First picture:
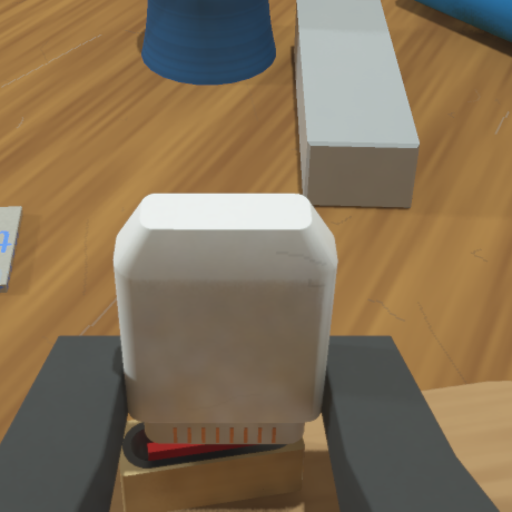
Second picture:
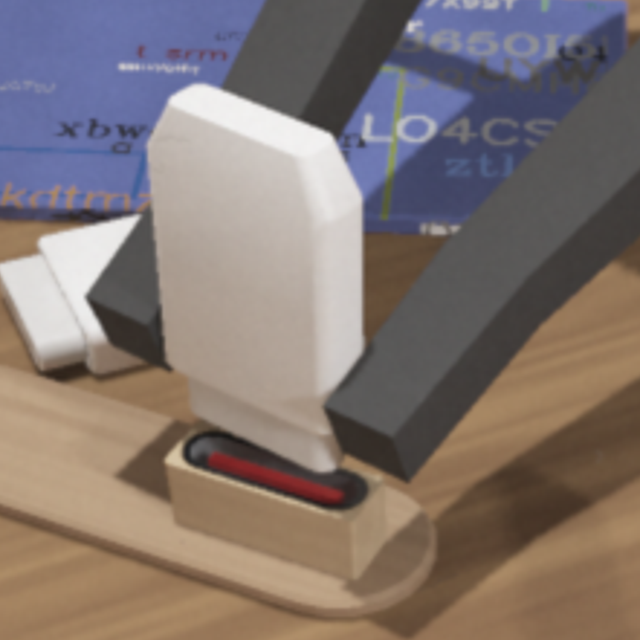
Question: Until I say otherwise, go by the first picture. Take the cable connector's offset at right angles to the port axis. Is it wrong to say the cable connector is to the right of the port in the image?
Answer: No

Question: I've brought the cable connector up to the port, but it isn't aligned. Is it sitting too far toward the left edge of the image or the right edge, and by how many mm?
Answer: The right edge, 2.1 mm

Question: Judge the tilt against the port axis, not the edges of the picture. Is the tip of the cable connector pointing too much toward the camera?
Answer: No

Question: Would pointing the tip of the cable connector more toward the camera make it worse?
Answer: No

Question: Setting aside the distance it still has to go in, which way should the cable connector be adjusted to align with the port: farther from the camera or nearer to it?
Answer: Farther

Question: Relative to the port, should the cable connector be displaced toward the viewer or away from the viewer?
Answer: Away from the viewer

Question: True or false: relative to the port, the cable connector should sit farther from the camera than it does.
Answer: True

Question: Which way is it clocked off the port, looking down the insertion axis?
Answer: Clockwise
